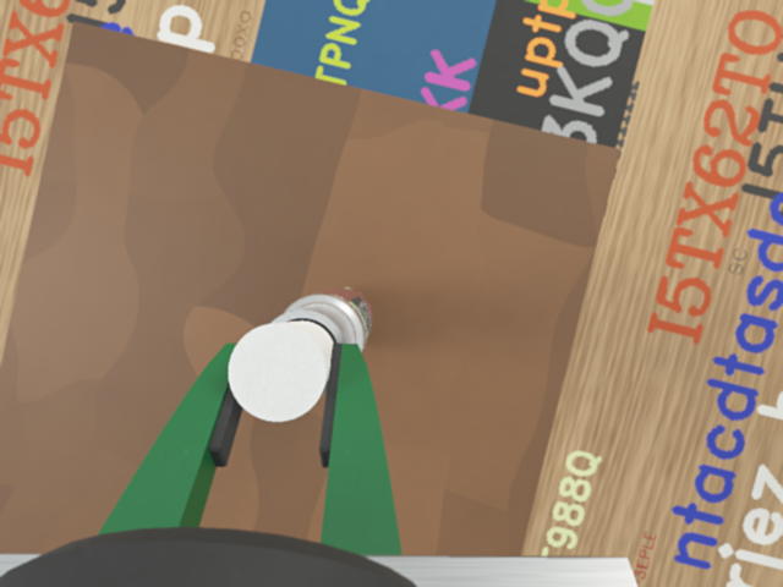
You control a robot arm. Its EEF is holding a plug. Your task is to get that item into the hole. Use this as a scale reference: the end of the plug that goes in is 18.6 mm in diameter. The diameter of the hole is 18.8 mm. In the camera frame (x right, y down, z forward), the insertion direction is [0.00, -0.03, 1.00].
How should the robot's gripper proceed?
It's lined up and straight, so push it straight in.
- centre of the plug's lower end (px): (302, 354)
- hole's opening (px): (302, 354)
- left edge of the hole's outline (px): (266, 354)
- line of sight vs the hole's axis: 13°

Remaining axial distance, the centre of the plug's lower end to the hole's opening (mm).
Unclear when looking along the axis: about 0 to 11 mm. A look from the side would help.
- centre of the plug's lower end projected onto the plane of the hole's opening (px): (302, 354)
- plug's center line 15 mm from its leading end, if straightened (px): (290, 365)
